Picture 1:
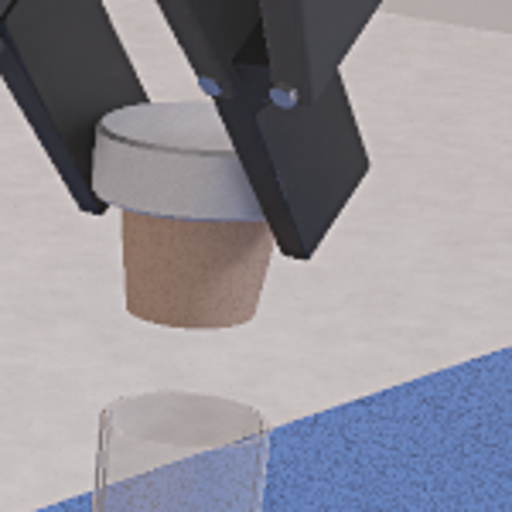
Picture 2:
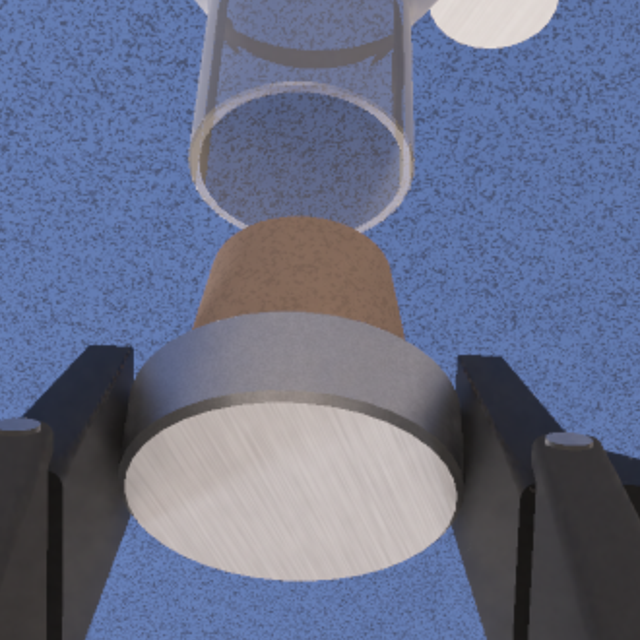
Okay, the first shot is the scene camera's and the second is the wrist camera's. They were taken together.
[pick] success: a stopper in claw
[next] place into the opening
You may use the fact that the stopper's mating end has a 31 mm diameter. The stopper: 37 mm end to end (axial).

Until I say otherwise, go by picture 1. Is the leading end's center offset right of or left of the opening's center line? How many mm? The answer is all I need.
left, 1 mm
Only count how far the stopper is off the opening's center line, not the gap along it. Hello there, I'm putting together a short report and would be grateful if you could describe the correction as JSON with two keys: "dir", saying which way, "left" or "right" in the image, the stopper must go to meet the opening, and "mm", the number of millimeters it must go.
{"dir": "right", "mm": 1}
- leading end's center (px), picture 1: (190, 309)
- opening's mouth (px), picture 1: (185, 418)
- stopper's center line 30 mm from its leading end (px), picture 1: (206, 159)
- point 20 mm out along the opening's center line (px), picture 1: (195, 324)
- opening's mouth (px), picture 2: (301, 168)
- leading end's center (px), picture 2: (301, 277)
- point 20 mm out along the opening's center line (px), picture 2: (295, 265)
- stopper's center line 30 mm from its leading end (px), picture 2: (292, 454)
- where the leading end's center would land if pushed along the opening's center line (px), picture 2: (307, 164)
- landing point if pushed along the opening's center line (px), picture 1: (178, 418)
